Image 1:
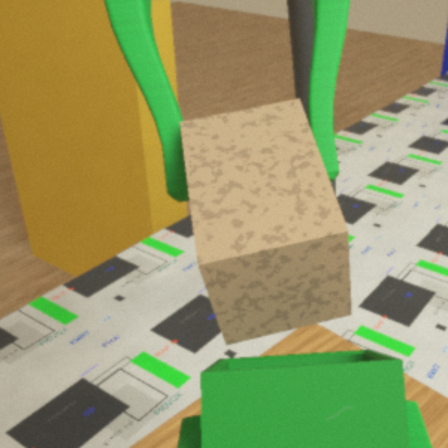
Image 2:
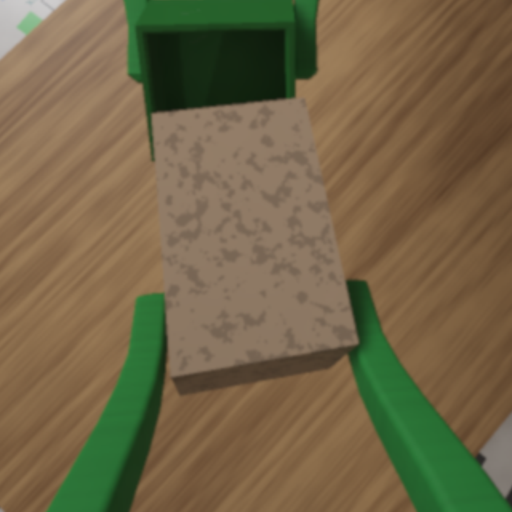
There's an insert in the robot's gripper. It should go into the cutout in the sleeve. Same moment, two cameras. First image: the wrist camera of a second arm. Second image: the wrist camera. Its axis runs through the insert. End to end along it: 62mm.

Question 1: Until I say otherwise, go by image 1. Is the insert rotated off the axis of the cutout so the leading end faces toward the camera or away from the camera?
toward
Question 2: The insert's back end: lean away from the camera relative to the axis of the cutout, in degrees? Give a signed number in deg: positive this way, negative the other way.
34.0
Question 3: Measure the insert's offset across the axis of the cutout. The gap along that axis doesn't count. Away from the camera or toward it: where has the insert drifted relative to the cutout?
Away from it
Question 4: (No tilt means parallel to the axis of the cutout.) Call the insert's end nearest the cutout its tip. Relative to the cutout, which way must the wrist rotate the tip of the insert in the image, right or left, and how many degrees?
Left, 9.3 degrees
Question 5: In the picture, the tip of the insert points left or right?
right
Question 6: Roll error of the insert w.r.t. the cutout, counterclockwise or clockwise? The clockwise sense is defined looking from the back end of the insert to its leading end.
clockwise
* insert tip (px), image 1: (282, 292)
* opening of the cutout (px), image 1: (298, 359)
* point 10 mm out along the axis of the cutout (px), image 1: (297, 321)
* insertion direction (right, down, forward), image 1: [0.06, 0.98, -0.17]
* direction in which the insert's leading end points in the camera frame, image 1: [0.24, 0.70, -0.67]
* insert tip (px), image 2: (228, 139)
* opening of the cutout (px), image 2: (219, 95)
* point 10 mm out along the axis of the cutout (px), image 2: (217, 110)
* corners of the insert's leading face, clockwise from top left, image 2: (151, 113), (304, 97), (289, 159), (162, 175)
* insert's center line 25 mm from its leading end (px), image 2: (240, 223)
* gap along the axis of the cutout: 18.4 mm
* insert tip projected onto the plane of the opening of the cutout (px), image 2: (231, 109)
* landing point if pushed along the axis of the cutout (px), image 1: (285, 358)
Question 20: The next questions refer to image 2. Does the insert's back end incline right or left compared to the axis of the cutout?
right
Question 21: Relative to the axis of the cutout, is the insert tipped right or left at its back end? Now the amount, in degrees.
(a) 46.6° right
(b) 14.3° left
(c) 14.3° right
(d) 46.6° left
c
